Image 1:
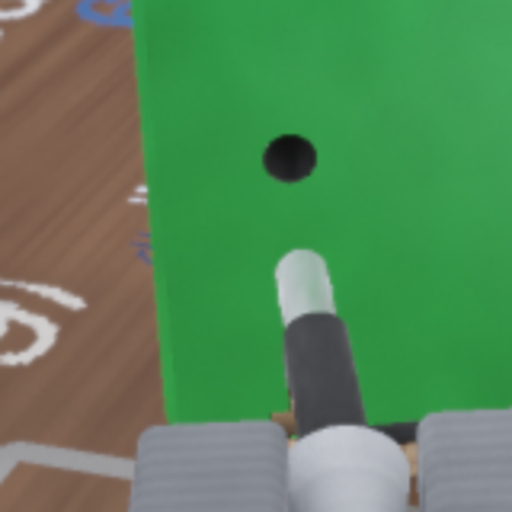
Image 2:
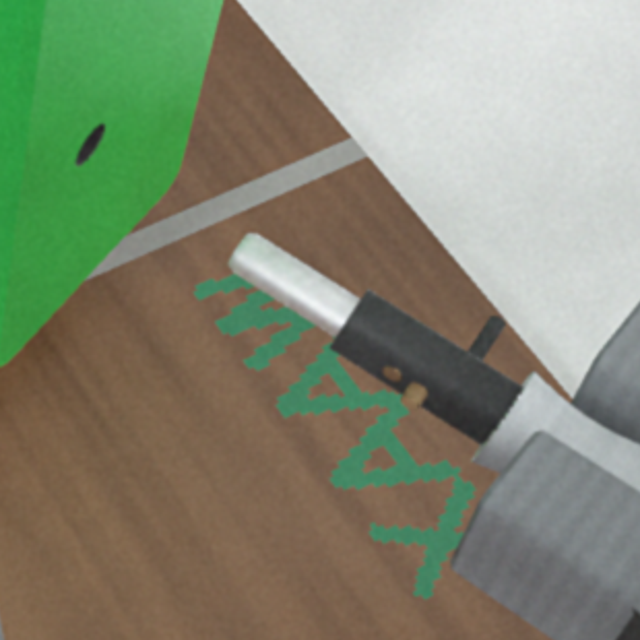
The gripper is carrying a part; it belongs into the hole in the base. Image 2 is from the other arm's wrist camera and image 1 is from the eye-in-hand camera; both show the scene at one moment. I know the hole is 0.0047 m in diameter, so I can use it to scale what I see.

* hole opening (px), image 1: (289, 158)
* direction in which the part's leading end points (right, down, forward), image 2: [-0.79, -0.54, 0.28]
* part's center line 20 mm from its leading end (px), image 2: (421, 364)
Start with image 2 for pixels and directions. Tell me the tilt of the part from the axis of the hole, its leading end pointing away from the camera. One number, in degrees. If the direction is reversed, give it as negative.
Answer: -5
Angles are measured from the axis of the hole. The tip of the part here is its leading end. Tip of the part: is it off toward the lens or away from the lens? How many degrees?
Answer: Toward the lens, 5°
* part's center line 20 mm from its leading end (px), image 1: (327, 411)
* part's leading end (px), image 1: (300, 267)
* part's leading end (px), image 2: (238, 249)
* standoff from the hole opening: 17.8 mm
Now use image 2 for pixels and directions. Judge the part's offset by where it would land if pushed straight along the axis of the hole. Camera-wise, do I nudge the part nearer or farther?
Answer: nearer
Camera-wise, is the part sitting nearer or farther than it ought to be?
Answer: farther
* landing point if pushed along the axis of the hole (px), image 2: (89, 153)
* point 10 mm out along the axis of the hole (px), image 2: (173, 197)
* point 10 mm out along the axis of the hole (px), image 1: (294, 208)
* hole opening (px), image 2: (90, 144)
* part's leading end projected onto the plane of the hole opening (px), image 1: (291, 173)
